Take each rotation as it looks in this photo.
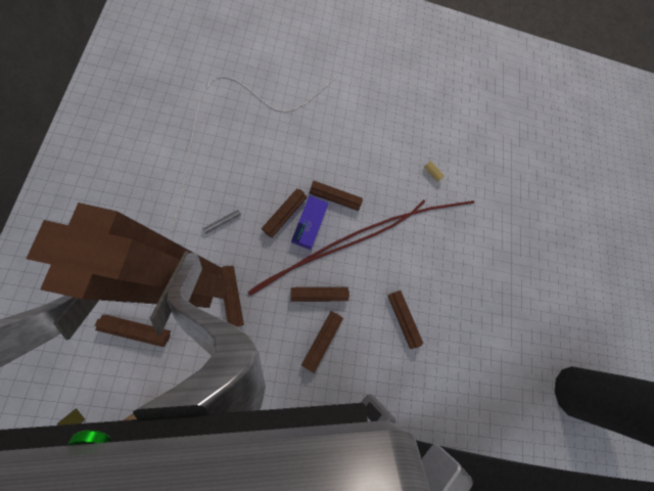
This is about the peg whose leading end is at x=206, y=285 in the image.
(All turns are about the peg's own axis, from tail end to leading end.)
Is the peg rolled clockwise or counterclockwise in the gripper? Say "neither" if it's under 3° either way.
clockwise
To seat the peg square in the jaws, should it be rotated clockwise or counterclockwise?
counterclockwise
